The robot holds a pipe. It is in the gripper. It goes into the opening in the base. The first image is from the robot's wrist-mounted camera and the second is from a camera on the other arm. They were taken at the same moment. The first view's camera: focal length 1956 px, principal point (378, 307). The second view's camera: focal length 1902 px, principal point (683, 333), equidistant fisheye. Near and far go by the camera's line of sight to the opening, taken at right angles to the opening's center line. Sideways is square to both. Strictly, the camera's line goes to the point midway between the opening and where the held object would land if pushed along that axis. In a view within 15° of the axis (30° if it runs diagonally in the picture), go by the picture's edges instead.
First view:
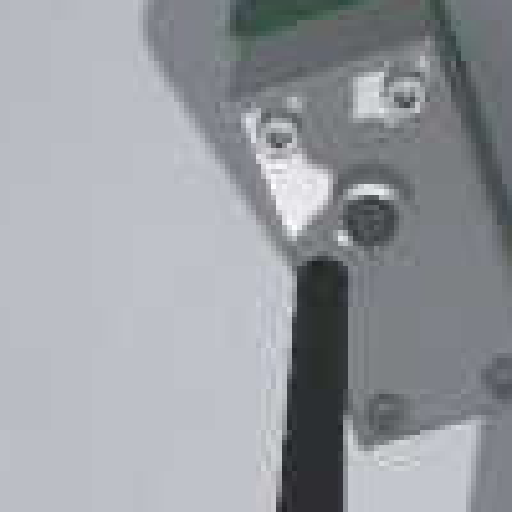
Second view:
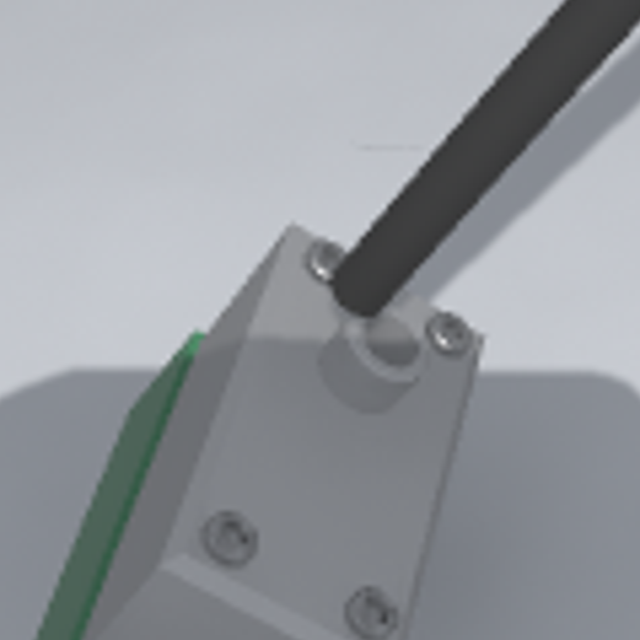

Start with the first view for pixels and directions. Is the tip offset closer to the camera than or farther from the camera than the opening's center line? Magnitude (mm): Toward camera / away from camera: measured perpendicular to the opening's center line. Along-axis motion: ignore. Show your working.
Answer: The first view: tip at (322, 281), opening at (370, 221)
The second view: tip at (356, 292), opening at (390, 340)
Let g be the gap along the axis, d the offset away from the first view's camera, and s the offset to the right in the first view
s ≈ -5.8 mm
In the first view it looks 7.6 mm out along the axis: 0.38 g + 0.92 d + 0.03 s = 7.6
In the second view it looks 1.4 mm out along the axis: 0.74 g - 0.68 d - 0.05 s = 1.4
Solving: g = 6.7 mm, d = 5.7 mm
Final answer: 5.7 mm farther
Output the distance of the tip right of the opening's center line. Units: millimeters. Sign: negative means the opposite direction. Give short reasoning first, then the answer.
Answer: Tip at (322, 281), opening at (370, 221)
Gap along the axis ≈ 6.7 mm
Pushed straight in, it lands at (324, 259)
Its miss has a component of 45.0 px left
Scale that way ≈ 7.79 px/mm
Offset = 45.0 / 7.79 = 5.8 mm
Final answer: -5.8
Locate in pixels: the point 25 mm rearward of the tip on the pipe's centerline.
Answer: (318, 368)
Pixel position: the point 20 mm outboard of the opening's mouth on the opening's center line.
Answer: (370, 285)
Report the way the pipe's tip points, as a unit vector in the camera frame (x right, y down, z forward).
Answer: [-0.01, -0.41, 0.91]
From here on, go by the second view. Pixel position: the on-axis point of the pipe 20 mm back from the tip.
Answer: (454, 179)
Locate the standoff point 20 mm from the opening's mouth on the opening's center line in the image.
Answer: (484, 235)
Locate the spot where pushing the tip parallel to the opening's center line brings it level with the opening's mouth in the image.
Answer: (327, 326)
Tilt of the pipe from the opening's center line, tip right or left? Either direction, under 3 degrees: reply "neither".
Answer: neither
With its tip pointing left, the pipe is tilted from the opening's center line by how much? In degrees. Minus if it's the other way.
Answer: 0
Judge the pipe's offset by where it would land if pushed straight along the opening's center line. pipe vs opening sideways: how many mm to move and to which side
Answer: 6.3 mm, right
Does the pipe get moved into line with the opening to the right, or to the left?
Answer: right
